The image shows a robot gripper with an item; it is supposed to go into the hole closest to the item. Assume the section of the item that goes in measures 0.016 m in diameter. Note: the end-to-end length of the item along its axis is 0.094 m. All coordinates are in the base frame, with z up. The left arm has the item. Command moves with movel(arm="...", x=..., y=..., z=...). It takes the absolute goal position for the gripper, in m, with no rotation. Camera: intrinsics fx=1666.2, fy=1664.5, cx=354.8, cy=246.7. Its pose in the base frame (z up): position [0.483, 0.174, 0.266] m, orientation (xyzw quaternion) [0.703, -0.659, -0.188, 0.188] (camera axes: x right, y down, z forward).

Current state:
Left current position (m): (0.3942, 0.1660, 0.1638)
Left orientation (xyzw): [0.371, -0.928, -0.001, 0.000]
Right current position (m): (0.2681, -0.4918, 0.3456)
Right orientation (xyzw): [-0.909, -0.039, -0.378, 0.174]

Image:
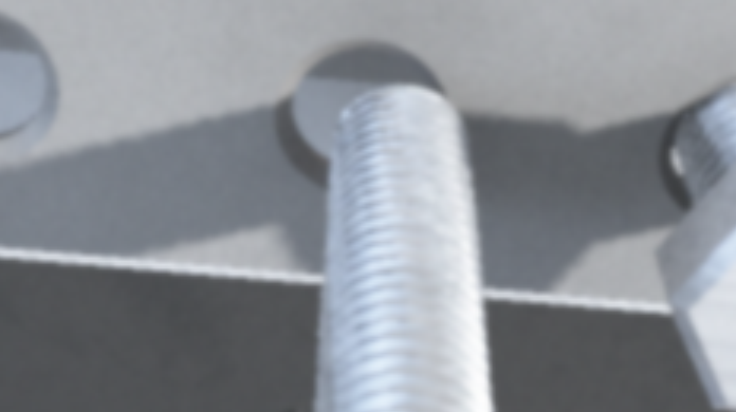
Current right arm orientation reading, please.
[-0.909, -0.039, -0.378, 0.174]
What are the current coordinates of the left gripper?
(0.3942, 0.1660, 0.1638)
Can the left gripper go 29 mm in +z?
movel(arm="left", x=0.3942, y=0.1660, z=0.1928)
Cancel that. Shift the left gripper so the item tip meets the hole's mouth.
movel(arm="left", x=0.3961, y=0.1706, z=0.1622)
